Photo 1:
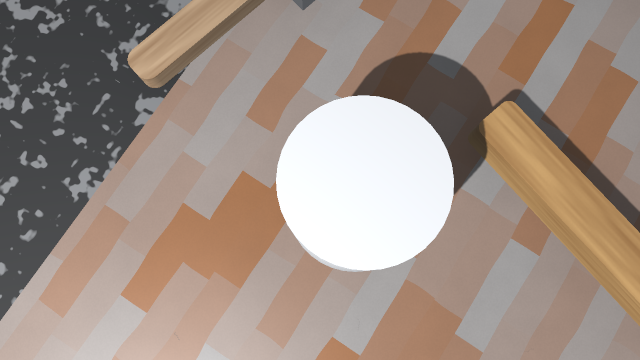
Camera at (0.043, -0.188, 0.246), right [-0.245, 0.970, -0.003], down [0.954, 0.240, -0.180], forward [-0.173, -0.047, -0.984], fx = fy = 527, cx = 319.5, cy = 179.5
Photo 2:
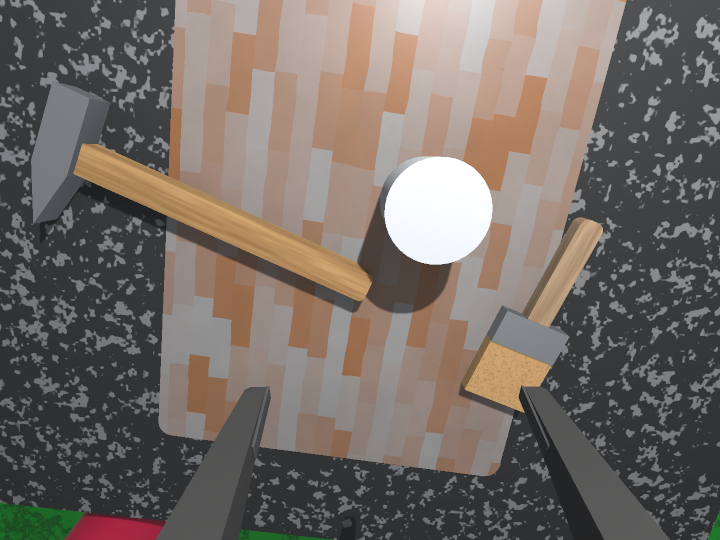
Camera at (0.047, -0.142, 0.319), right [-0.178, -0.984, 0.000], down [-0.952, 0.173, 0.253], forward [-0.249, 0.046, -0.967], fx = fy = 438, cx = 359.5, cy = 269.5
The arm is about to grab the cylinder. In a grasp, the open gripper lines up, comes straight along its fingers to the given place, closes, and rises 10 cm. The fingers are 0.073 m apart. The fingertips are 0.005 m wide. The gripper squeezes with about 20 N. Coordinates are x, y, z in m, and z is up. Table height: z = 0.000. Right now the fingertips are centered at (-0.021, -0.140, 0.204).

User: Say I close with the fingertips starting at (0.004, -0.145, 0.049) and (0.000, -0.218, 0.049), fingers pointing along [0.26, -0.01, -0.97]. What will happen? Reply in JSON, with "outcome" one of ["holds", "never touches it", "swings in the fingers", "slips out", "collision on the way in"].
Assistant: {"outcome": "holds"}
